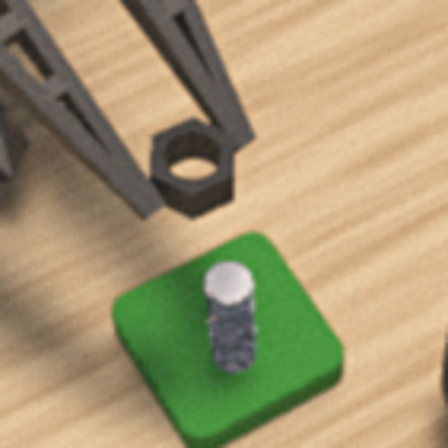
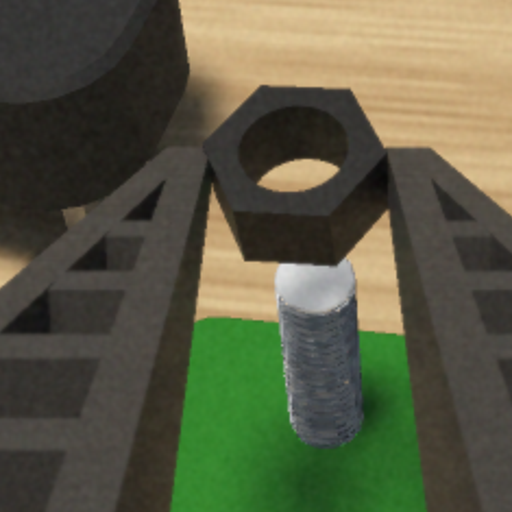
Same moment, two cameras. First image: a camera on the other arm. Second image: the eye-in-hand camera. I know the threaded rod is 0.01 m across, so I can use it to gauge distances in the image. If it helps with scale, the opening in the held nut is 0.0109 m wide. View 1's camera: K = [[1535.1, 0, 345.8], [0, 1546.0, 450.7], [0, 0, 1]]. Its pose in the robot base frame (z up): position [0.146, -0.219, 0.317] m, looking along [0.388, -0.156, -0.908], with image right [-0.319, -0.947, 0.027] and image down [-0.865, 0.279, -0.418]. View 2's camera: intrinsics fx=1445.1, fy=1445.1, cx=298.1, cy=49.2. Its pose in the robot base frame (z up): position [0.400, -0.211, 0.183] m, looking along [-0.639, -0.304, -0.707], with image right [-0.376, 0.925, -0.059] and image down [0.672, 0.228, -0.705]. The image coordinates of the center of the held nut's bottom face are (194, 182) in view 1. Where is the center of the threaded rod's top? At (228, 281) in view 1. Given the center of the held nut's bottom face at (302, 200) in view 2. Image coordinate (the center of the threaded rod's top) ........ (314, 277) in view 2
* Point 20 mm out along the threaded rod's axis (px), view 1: (224, 228)
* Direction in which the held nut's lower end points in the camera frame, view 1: [-0.05, 0.46, 0.88]
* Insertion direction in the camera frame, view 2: [0.06, 0.70, 0.71]
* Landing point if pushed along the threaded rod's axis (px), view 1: (201, 253)
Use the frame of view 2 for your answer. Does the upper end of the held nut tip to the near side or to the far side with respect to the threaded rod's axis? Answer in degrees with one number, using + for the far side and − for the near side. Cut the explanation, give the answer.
-1
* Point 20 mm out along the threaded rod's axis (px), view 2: (305, 169)
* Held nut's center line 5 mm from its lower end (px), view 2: (297, 170)
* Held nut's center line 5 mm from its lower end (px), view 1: (193, 166)
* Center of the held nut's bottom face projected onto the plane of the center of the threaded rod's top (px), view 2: (315, 340)
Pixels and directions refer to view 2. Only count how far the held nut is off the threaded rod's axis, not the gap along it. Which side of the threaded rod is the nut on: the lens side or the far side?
the lens side
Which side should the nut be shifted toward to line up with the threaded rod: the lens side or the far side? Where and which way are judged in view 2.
the far side
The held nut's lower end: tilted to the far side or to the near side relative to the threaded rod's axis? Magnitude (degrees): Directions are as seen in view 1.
3° to the near side
